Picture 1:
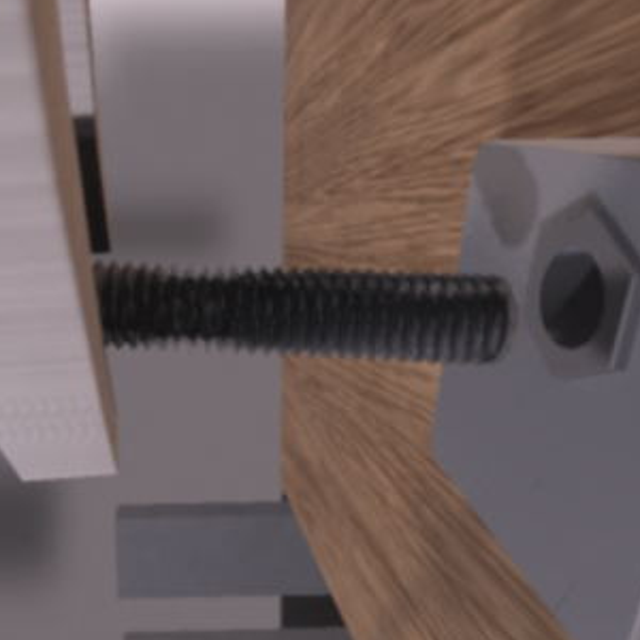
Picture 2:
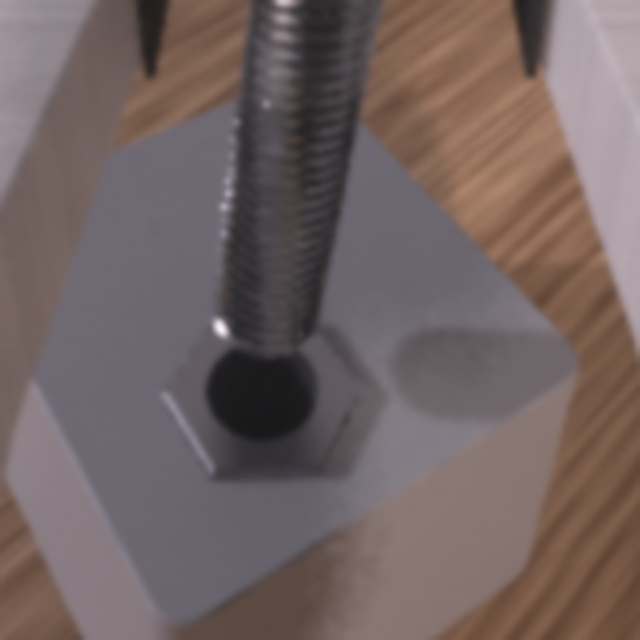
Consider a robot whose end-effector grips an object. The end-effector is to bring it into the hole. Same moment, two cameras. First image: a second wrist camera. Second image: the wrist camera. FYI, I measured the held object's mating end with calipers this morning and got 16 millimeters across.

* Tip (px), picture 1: [495, 320]
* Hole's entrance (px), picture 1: [569, 299]
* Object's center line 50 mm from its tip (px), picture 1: [201, 308]
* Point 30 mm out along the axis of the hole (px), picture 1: [385, 302]
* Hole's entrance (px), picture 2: [262, 388]
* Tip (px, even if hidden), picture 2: [265, 313]
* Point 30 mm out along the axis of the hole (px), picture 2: [268, 249]
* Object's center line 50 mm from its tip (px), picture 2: [307, 52]
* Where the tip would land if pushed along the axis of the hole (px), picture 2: [264, 355]
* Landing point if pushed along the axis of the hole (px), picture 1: [552, 319]

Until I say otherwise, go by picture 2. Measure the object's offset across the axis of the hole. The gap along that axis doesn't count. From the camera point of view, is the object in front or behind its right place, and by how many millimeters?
Behind, 5.4 mm

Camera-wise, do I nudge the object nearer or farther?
nearer

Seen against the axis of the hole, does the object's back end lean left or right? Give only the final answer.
Right

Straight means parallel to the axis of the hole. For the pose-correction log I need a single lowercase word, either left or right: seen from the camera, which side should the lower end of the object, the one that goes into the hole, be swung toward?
right

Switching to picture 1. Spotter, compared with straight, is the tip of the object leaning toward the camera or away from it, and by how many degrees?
Toward the camera, 3°

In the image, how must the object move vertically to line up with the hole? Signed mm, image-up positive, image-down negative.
+3.3 mm

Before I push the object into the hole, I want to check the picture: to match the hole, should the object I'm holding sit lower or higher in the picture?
higher
